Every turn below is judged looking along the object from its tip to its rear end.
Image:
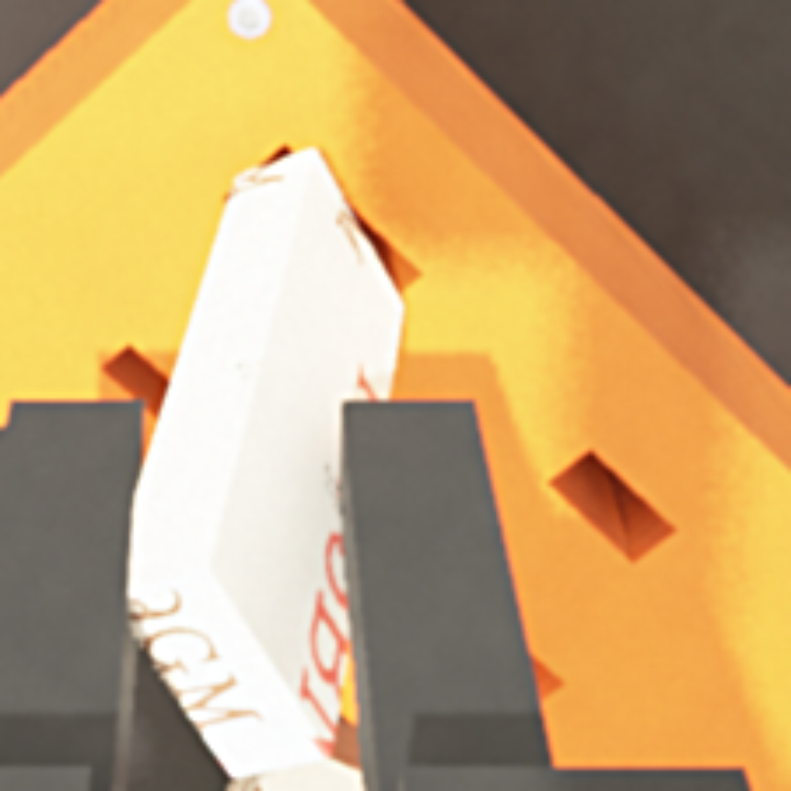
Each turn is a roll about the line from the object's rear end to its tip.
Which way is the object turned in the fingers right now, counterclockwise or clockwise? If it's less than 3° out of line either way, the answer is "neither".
Clockwise
